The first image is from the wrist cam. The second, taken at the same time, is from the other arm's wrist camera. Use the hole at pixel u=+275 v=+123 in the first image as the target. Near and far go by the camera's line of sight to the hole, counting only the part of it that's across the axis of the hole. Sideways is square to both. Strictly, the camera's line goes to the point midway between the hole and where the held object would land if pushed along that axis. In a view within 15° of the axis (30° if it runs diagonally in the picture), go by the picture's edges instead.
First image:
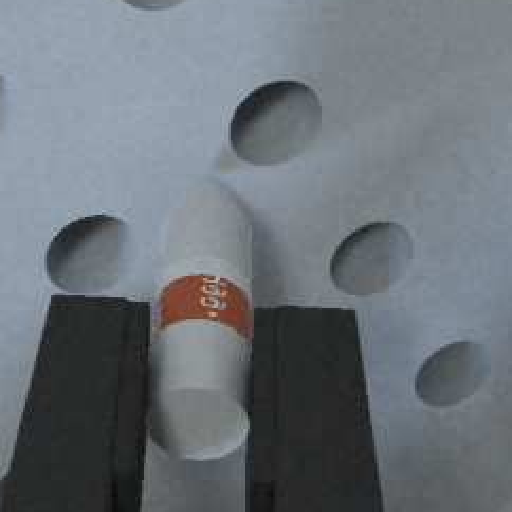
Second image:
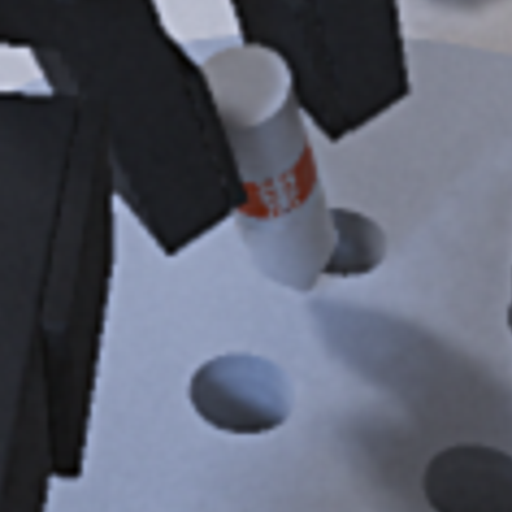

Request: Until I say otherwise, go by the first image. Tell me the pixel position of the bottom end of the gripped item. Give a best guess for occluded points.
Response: (209, 183)
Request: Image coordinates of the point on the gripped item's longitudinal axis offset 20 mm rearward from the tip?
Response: (203, 289)
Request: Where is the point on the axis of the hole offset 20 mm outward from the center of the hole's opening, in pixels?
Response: (337, 209)
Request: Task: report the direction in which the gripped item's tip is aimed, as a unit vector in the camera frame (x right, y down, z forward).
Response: [0.09, -0.63, 0.77]
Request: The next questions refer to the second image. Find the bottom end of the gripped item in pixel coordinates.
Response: (303, 283)
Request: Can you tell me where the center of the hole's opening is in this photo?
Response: (338, 241)
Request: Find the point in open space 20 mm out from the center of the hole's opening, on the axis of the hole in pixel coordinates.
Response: (354, 119)
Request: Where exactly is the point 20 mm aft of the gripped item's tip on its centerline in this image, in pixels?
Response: (274, 194)
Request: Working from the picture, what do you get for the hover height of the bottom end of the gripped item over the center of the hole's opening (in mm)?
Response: 2
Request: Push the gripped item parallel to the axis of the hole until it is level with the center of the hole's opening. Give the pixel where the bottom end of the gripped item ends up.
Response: (302, 296)
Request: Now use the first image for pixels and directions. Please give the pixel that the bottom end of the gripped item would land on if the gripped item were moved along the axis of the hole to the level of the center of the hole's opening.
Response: (203, 174)
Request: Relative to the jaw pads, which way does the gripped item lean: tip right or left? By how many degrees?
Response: 0.0°
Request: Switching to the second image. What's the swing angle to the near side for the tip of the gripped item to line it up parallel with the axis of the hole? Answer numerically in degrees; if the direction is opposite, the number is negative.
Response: 16.7
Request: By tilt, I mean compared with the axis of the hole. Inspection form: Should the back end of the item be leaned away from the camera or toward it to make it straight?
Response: The back end should be leaned 16.7° away from the camera.
